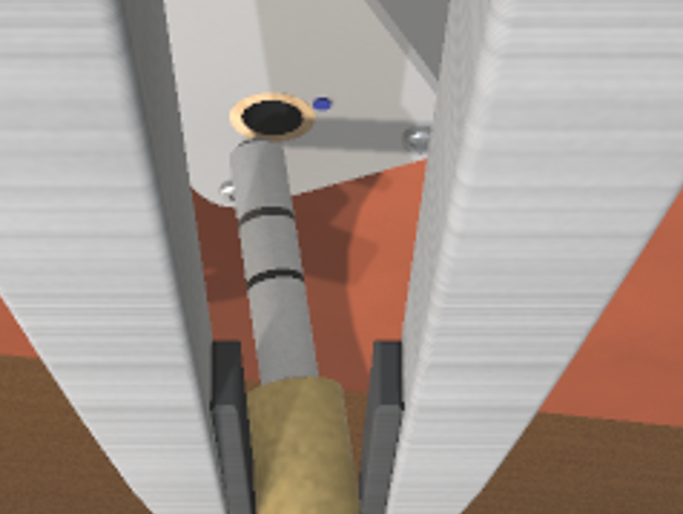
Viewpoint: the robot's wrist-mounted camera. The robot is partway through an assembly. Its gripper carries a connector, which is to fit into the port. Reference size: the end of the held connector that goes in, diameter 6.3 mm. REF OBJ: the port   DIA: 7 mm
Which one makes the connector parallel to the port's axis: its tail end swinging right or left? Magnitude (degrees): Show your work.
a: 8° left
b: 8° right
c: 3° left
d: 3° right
Tip at (255, 148)
30 mm back along its center line: (292, 395)
If it were straight, that would be at (252, 393)
The difference has a component of 39.8 px right
At about 9.25 px/mm, that's 39.8 / 9.25 = 4.3 mm
Its tail end leans asin(4.3 / 30) = 8° that way, so its tip points left
Answer: a

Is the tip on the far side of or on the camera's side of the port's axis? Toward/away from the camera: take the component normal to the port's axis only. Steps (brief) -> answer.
Tip at (255, 148), port at (272, 117)
Gap along the axis ≈ 2.3 mm
Pushed straight in, it lands at (255, 130)
Its miss has a component of 13.1 px away from the camera
Scale that way ≈ 4.99 px/mm
Offset = 13.1 / 4.99 = 2.6 mm
Answer: Far side

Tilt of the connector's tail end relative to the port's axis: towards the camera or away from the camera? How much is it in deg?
Away, 3°

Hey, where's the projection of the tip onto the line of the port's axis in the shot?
(272, 135)

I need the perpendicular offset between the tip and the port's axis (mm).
3.2 mm
